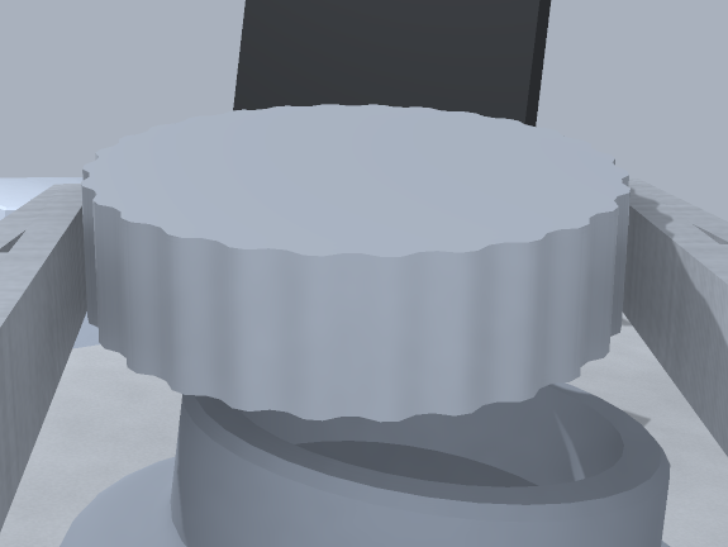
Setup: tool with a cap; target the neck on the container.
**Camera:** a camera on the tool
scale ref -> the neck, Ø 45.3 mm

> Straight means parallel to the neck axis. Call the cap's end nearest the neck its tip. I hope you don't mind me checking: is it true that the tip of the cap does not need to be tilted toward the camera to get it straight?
No
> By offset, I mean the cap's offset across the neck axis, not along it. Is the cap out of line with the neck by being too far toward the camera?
No
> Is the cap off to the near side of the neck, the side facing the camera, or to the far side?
far
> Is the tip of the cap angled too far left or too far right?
Too far right
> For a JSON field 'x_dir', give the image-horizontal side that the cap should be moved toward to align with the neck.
right
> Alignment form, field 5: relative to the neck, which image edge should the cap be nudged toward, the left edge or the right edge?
Right edge
